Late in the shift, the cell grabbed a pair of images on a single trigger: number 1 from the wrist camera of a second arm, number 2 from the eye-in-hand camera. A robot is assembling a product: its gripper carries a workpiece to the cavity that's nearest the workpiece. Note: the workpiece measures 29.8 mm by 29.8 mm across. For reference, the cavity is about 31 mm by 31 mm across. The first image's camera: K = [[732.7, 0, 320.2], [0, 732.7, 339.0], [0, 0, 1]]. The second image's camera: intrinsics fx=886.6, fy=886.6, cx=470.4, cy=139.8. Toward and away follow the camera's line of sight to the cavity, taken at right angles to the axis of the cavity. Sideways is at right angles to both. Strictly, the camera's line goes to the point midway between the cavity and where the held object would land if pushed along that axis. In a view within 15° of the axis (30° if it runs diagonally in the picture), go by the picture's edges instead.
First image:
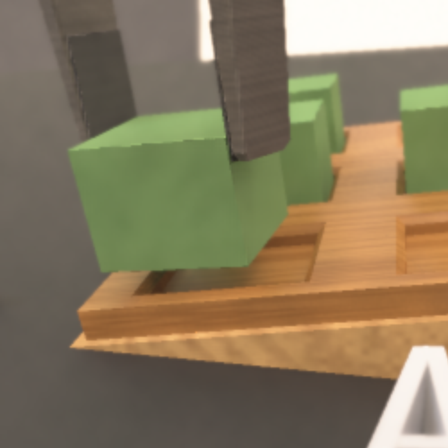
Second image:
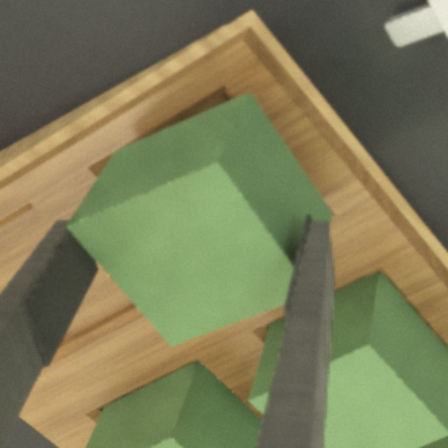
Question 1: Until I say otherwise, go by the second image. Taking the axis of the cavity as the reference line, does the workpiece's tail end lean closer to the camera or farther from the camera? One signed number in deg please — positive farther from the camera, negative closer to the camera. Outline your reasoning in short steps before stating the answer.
Leading end at (226, 182)
20 mm back along its center line: (198, 248)
If it were straight, that would be at (198, 248)
The difference has a component of 0.0 px closer to the camera
At about 4.47 px/mm, that's 0.0 / 4.47 = 0.0 mm
Its tail end leans asin(0.0 / 20) = 0° that way
Answer: 0
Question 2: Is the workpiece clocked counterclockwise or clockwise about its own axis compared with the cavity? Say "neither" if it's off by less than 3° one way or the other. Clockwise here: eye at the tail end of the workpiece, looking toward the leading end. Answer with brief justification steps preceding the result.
Across its leading end, its midline runs from (181, 121) to (267, 239)
Matched to the cavity, that would run from (173, 125) to (275, 235)
So it's rolled about 7° clockwise
Answer: Clockwise
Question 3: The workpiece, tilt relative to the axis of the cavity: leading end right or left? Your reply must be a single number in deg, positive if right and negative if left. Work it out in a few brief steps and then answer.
Leading end at (226, 182)
20 mm back along its center line: (198, 248)
If it were straight, that would be at (198, 248)
The difference has a component of 0.0 px left
At about 5.99 px/mm, that's 0.0 / 5.99 = 0.0 mm
Its tail end leans asin(0.0 / 20) = 0° that way
Answer: 0
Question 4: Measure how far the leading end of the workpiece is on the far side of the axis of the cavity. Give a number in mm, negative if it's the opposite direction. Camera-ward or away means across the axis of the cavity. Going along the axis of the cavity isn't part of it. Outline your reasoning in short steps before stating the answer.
The second image: leading end at (226, 182), cavity at (213, 191)
The first image: leading end at (200, 242), cavity at (236, 256)
Let g be the gap along the axis, d the offset away from the second image's camera, and s the offset to the right in the second image
s ≈ 1.5 mm
In the second image it looks -2.4 mm out along the axis: 0.62 g + 0.79 d - 0.01 s = -2.4
In the first image it looks 4.1 mm out along the axis: 0.94 g + 0.09 d + 0.32 s = 4.1
Solving: g = 4.5 mm, d = -6.5 mm
Answer: -6.5
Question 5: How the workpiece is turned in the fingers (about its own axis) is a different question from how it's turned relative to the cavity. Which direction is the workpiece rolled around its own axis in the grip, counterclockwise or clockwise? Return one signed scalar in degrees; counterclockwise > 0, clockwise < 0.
25
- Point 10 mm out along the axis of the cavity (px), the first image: (228, 209)
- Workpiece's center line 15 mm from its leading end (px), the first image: (185, 169)
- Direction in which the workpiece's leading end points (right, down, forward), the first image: [0.12, 0.89, 0.45]
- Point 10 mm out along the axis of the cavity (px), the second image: (200, 221)
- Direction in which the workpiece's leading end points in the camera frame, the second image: [0.01, -0.52, 0.85]
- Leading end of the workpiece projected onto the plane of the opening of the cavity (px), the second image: (231, 170)
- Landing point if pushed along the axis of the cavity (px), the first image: (204, 262)
